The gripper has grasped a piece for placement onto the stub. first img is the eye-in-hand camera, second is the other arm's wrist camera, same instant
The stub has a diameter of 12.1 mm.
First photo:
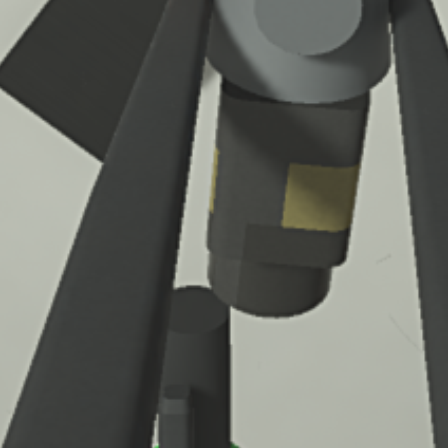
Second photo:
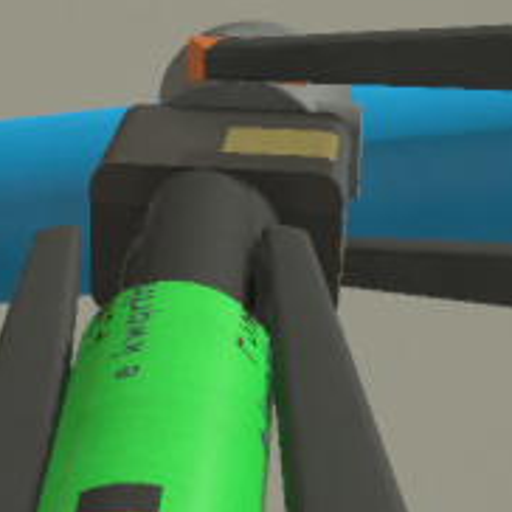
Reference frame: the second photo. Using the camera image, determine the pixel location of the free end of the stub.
(201, 219)
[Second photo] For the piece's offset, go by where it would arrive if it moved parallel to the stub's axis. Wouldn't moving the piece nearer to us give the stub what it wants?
Yes
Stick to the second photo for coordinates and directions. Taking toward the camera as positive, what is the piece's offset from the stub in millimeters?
-12 mm
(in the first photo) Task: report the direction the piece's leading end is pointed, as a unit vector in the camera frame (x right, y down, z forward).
[-0.10, 0.88, 0.46]
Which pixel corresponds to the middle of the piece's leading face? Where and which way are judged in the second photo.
(200, 291)
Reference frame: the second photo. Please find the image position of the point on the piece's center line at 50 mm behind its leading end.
(239, 159)
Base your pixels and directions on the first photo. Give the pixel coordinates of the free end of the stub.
(191, 309)
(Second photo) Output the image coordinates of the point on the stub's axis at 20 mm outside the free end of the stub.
(214, 149)
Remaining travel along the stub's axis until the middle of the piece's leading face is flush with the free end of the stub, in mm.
6 mm
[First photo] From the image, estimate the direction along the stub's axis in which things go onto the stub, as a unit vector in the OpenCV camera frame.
[-0.01, 0.90, 0.43]
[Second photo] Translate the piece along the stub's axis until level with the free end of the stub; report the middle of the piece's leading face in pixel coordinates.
(196, 314)
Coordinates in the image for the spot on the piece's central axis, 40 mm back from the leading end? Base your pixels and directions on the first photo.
(295, 56)
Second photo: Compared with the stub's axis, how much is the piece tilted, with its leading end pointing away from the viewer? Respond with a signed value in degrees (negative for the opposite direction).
-5
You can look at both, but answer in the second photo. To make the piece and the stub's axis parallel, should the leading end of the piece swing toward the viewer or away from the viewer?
Away
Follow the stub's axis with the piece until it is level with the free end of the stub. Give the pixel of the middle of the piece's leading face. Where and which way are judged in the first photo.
(268, 308)
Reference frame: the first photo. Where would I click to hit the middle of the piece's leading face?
(268, 278)
